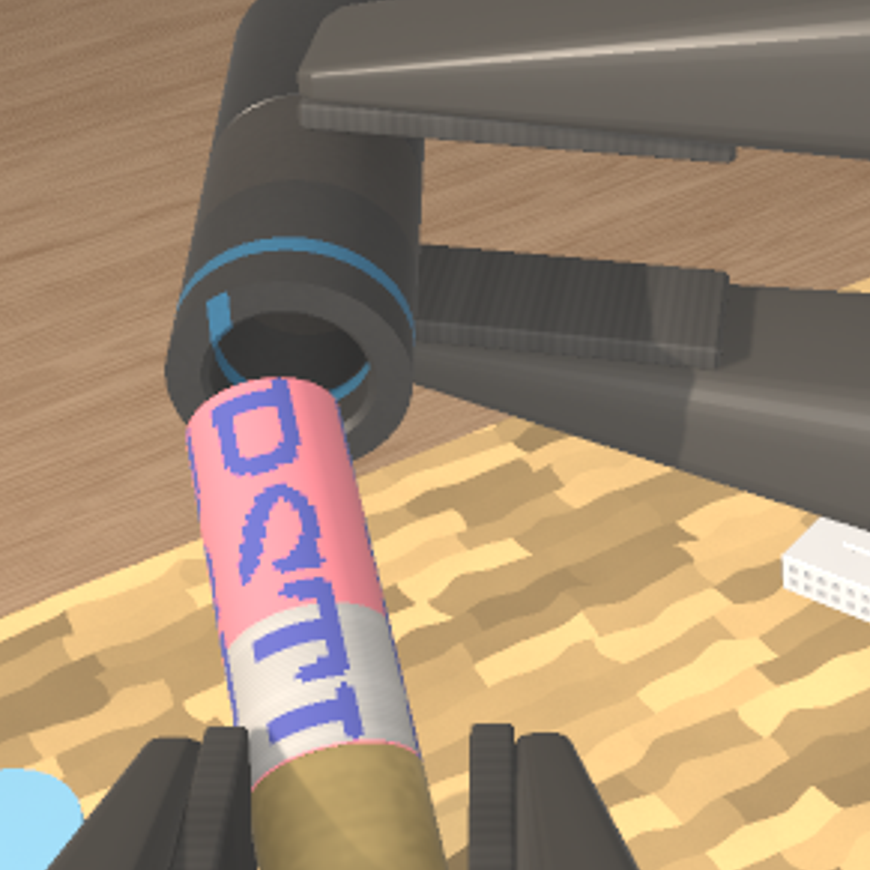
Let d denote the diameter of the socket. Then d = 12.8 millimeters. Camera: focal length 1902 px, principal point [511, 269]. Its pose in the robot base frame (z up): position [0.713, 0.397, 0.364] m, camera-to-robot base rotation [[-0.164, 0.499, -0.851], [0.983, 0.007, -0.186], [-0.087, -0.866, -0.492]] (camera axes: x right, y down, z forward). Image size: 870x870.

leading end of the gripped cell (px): [263, 422]
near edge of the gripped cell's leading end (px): [272, 375]
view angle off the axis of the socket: 40°
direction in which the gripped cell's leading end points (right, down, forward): [-0.24, -0.73, 0.63]
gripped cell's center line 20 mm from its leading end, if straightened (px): [231, 645]
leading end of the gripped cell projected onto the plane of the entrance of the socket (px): [286, 261]

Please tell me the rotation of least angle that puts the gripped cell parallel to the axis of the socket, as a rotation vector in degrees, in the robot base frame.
[1, -14, -12]

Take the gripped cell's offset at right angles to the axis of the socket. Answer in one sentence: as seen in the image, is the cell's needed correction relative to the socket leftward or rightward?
Its needed correction is rightward.

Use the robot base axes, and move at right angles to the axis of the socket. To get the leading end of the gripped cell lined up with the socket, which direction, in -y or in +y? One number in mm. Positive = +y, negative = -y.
-1.8

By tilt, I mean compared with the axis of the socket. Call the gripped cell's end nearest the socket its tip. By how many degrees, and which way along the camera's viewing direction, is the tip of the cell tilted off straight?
10° toward the camera

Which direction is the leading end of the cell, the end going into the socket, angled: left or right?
left

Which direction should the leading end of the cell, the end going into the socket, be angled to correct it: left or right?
right

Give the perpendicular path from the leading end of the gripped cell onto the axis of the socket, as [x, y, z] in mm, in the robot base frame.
[-1.1, -1.8, -11.5]

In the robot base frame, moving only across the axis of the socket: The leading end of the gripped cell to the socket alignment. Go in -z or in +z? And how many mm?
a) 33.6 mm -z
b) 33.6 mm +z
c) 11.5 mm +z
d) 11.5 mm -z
d

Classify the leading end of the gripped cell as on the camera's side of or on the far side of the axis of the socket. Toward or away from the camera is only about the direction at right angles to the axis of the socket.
camera's side

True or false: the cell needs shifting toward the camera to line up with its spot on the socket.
False
